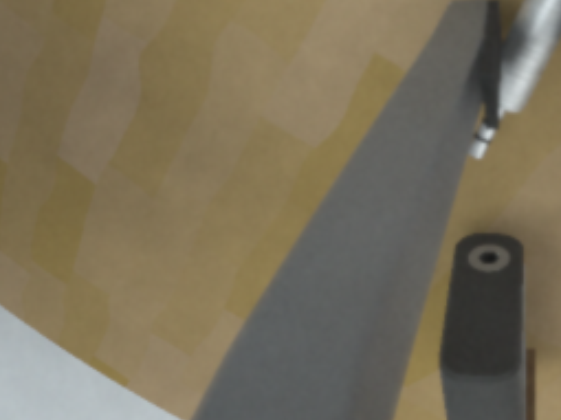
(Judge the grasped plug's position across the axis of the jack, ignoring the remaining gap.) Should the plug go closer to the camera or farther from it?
Closer

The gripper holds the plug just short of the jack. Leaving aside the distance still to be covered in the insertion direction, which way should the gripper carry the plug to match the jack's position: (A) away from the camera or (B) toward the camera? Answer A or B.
B

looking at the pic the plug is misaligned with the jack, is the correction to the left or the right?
to the right

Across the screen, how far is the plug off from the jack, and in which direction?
2.0 mm to the left

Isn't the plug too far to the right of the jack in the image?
No

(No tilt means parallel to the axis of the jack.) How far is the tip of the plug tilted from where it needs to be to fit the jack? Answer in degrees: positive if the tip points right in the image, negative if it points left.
-24°

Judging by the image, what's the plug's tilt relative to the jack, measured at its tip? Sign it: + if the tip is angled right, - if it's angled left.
-24°

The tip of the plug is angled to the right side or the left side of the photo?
It is angled to the left side.
